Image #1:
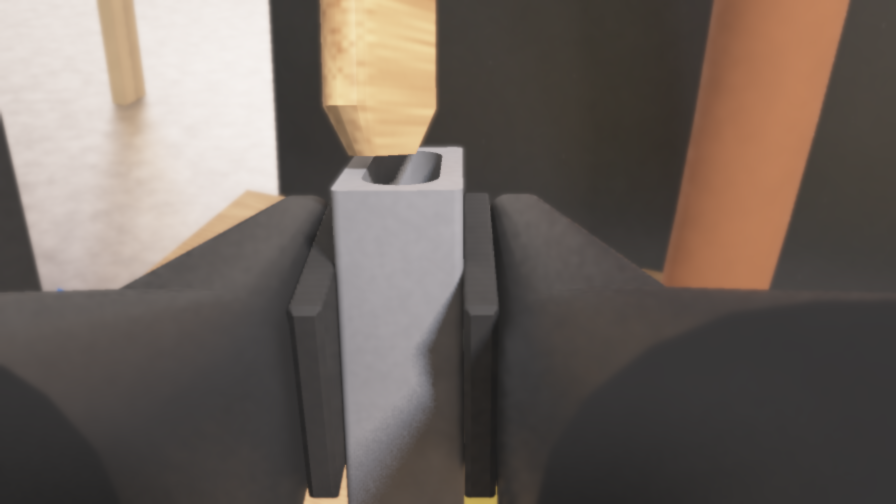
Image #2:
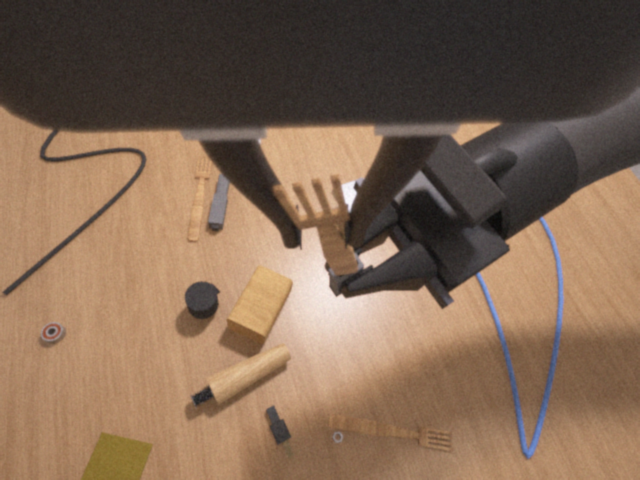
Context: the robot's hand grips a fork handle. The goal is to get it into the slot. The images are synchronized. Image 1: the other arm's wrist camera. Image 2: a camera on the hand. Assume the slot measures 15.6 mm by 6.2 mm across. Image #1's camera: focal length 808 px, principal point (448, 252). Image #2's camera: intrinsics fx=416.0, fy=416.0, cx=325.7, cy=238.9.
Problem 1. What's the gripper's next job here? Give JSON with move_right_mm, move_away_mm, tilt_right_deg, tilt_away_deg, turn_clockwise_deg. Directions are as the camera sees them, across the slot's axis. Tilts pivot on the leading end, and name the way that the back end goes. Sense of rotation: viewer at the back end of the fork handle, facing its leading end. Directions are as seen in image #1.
{"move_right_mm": 1.8, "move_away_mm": -1.6, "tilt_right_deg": -1, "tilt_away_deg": -8, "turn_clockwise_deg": -24}
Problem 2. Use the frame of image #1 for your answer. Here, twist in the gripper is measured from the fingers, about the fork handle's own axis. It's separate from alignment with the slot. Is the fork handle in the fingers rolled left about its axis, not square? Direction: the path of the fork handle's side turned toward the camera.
No
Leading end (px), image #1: (383, 154)
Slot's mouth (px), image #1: (404, 166)
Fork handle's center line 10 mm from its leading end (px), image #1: (382, 35)
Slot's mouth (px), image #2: (346, 267)
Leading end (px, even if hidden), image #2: (346, 271)
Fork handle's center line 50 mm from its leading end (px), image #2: (338, 252)
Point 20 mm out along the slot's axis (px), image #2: (348, 258)
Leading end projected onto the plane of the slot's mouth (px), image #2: (346, 271)
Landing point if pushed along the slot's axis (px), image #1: (384, 163)
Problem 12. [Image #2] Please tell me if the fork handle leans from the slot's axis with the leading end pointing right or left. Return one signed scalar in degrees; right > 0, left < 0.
+6
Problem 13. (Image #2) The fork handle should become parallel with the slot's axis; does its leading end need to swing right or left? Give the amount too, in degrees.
Left, 6 deg
